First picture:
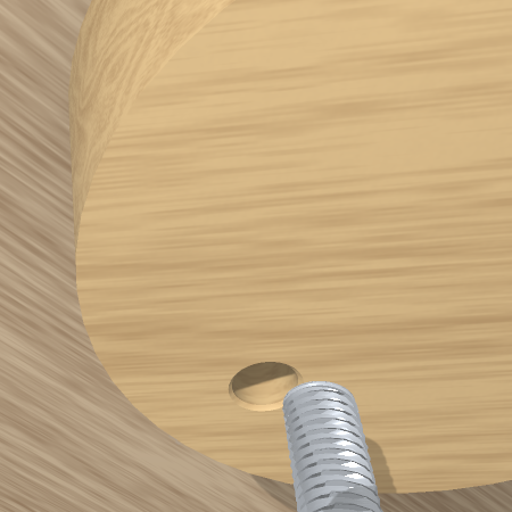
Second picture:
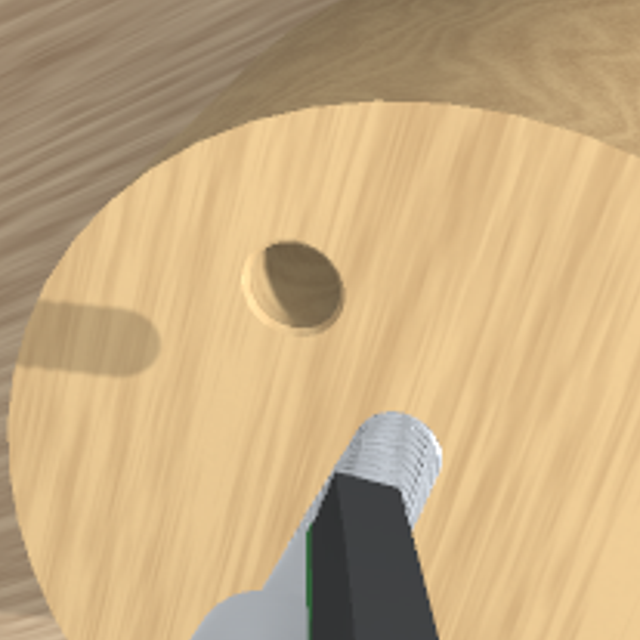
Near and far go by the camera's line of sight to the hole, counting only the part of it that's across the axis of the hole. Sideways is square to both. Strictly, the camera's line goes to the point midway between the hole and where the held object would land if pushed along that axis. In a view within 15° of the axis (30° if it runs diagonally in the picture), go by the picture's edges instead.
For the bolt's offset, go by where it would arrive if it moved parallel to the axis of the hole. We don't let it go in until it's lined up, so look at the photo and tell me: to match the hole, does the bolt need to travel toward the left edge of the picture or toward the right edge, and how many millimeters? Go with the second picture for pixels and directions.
Toward the left edge, 15.5 mm
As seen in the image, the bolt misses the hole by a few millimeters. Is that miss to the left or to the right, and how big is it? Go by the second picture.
To the right, 15.5 mm
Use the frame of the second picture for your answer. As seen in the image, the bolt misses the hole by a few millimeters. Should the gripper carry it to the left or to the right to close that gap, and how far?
To the left, 15.5 mm
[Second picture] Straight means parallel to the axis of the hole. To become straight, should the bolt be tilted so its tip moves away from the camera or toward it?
It should be tilted so its tip moves toward the camera.
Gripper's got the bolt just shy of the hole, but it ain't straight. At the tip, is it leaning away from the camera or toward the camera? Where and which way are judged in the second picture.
Away
